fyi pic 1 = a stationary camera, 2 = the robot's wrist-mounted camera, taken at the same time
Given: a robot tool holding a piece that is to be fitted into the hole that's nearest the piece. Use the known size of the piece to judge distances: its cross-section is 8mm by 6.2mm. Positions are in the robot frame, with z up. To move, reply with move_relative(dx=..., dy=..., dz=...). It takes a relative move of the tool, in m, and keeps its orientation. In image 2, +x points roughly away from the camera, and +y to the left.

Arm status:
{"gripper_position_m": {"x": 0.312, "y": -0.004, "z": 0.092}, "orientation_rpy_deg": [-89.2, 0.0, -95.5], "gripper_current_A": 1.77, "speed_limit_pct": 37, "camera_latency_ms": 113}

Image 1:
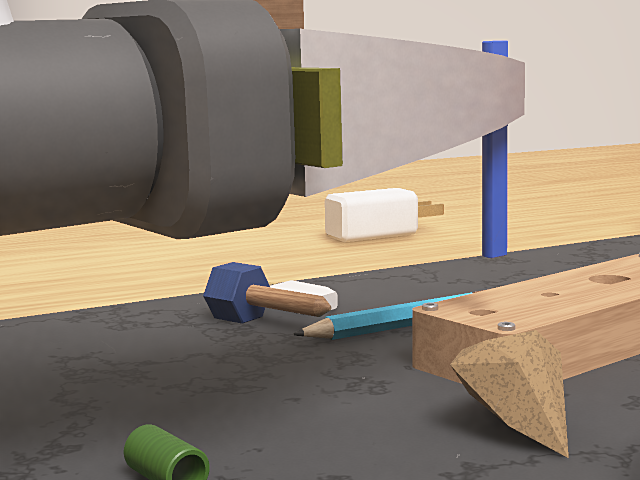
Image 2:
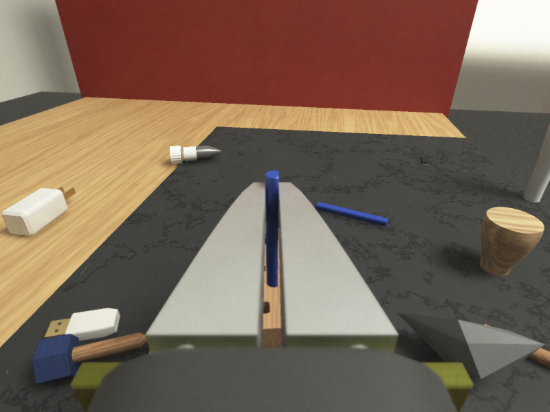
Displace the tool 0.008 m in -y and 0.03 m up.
move_relative(dx=0.000, dy=-0.008, dz=0.030)
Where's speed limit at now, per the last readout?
37%
